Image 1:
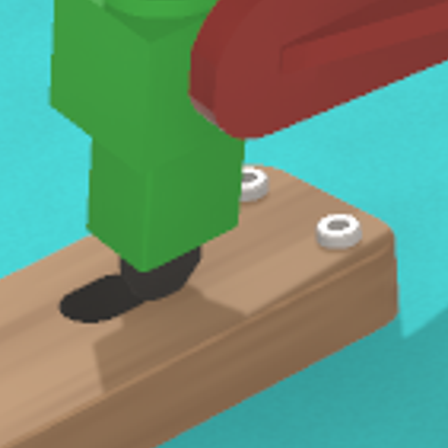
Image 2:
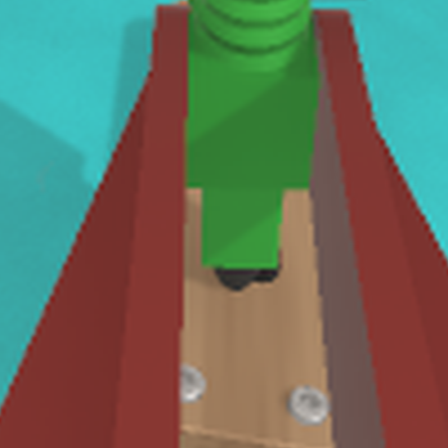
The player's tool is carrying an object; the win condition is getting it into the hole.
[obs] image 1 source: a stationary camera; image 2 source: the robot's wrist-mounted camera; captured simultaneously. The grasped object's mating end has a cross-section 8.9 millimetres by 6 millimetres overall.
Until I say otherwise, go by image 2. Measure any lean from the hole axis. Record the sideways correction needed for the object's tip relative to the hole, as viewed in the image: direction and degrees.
Left, 11.2°
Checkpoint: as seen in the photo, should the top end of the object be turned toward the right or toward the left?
right
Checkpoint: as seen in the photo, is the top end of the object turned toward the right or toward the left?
left
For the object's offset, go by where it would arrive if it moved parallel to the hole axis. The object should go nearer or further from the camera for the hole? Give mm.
Further, 5.2 mm.
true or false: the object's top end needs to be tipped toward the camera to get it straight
false
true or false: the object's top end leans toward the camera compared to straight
true
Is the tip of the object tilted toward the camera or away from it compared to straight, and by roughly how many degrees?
Away from the camera, 4.0°
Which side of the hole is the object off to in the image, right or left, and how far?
Left, 1.4 mm
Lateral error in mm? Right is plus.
-1.4 mm
